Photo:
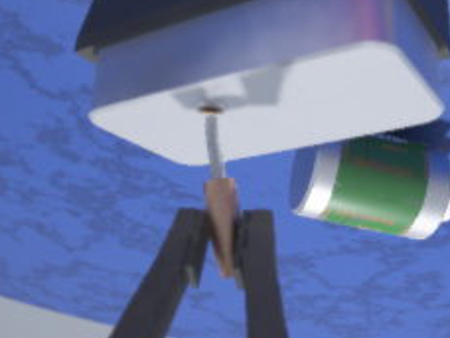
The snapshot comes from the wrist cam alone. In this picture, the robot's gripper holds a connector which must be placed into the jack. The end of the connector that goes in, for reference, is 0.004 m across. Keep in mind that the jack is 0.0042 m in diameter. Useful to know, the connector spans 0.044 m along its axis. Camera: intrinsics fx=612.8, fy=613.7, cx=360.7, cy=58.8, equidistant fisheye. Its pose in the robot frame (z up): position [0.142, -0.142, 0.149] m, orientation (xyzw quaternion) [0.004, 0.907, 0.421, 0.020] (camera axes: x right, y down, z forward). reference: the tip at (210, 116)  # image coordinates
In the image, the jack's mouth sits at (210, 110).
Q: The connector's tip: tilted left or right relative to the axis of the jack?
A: left
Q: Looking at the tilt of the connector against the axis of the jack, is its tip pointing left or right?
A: left
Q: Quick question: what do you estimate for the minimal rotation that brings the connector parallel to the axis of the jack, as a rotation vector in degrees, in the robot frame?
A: [9, 7, -1]
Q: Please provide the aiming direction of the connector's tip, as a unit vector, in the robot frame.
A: [0.21, -0.37, -0.91]
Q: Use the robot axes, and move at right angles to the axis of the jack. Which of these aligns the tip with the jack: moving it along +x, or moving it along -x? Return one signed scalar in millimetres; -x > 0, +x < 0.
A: -0.1
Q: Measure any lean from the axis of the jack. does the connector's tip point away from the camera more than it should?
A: no
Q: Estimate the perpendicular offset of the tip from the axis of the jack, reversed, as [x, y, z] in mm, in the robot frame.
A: [0.1, 0.0, 0.0]
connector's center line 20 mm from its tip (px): (220, 188)
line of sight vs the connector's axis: 75°
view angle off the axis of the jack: 68°
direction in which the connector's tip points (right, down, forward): [-0.19, -0.93, 0.31]
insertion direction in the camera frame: [-0.06, -0.89, 0.45]
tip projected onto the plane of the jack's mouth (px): (210, 110)
